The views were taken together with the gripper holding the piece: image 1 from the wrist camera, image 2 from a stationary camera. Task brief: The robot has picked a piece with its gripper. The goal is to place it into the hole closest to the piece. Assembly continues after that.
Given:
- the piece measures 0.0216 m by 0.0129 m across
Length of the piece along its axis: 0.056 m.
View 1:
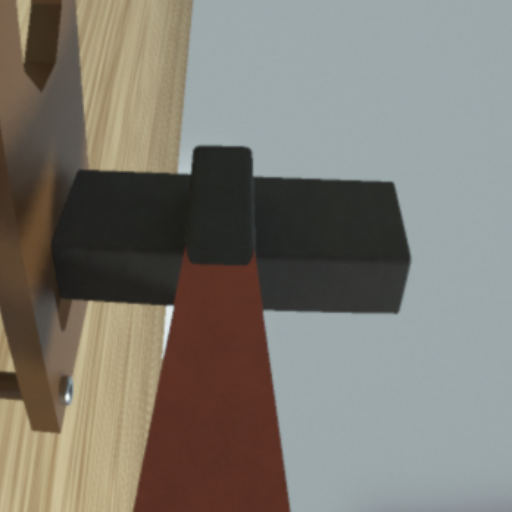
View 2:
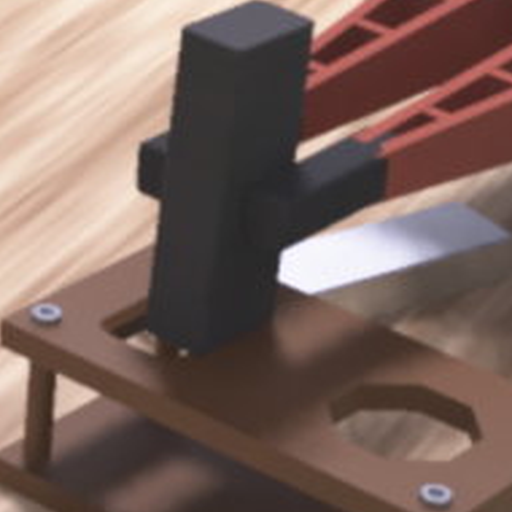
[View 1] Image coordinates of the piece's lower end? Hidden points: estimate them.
[69, 232]
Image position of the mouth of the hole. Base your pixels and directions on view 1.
[70, 254]
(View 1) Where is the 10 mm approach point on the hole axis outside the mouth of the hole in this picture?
[125, 256]
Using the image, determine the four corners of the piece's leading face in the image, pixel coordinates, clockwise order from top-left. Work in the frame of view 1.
[78, 165], [85, 222], [60, 302], [49, 243]
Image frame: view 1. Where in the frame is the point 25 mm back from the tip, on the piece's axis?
[214, 239]
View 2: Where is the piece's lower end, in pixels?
[208, 325]
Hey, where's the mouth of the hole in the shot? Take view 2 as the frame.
[177, 318]
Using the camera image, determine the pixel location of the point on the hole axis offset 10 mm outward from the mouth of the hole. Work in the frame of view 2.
[182, 266]
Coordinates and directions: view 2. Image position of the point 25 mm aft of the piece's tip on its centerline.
[226, 193]
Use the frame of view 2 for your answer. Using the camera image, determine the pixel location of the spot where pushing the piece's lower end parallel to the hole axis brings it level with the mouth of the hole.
[208, 329]
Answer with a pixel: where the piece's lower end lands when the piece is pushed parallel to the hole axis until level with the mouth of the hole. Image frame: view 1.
[65, 231]
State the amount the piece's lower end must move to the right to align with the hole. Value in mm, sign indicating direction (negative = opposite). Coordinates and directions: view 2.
-5.3
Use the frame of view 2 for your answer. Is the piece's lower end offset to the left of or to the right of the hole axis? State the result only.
Right
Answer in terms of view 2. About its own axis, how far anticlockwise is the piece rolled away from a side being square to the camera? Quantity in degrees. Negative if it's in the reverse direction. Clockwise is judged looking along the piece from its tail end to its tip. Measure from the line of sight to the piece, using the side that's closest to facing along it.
-34
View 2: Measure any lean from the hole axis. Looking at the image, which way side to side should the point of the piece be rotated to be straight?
Right
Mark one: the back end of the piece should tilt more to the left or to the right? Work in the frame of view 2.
left
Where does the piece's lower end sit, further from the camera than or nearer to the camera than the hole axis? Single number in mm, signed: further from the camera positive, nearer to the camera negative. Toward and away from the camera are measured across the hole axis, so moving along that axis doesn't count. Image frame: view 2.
-2.7
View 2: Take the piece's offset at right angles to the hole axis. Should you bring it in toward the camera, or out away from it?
Out away from it
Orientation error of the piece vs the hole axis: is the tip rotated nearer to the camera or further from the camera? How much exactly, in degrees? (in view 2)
Nearer, 1°
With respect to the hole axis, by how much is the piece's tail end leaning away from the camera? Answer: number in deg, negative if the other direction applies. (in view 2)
1
